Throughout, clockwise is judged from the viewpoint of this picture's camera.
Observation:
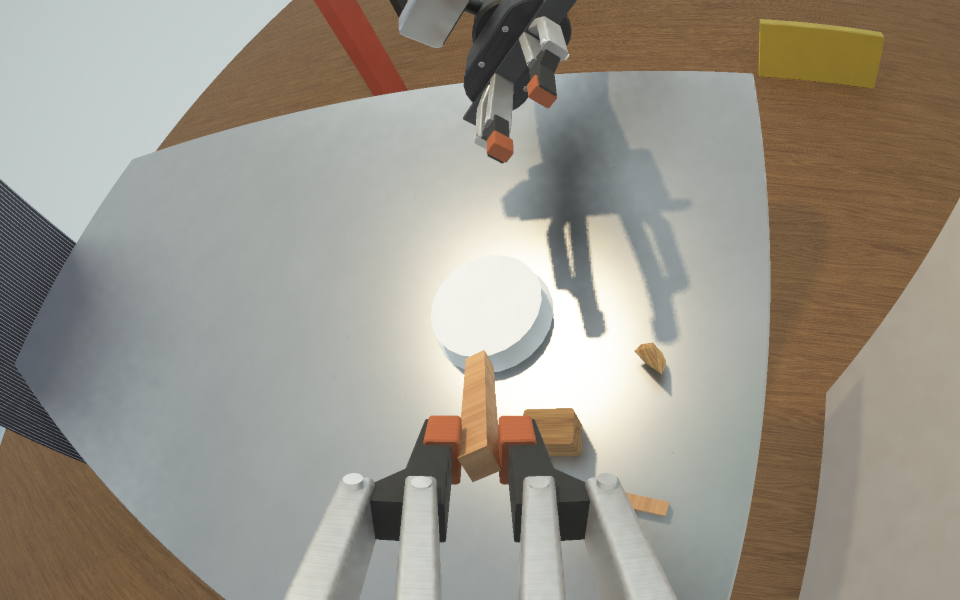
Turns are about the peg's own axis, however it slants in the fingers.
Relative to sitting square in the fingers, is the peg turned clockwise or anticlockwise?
anticlockwise
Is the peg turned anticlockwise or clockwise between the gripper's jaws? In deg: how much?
anticlockwise, 27.1°
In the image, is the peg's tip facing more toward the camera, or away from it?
away
